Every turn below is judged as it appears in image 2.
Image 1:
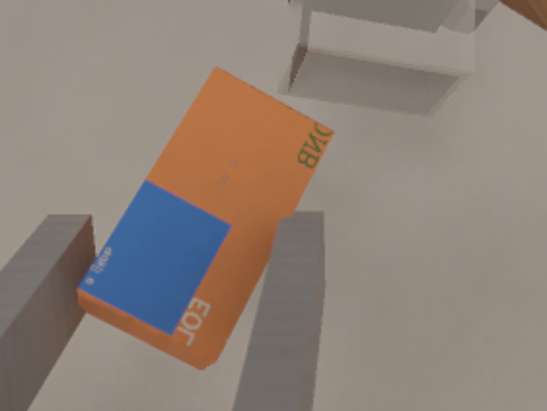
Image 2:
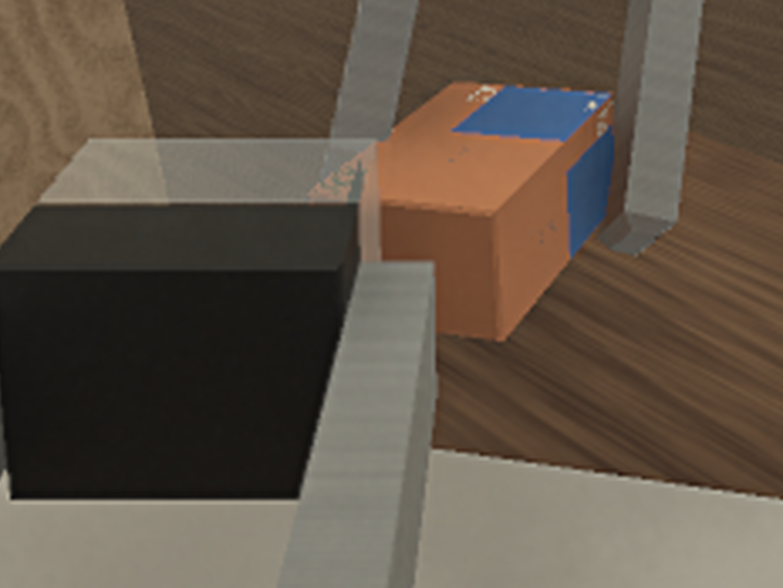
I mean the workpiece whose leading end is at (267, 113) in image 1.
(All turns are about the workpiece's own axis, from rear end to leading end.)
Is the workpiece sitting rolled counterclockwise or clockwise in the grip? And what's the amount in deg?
19 degrees counterclockwise
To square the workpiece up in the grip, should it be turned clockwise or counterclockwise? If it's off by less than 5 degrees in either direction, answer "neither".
Clockwise
